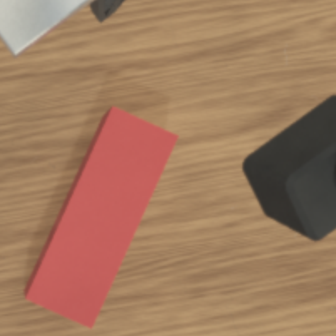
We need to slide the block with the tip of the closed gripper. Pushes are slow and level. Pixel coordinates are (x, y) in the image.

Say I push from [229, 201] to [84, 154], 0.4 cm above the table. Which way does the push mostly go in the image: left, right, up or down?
left

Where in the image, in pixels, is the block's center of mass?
[97, 216]

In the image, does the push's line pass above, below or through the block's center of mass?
Above it

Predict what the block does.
It slides, and turns counterclockwise by about 40° (seen from above).
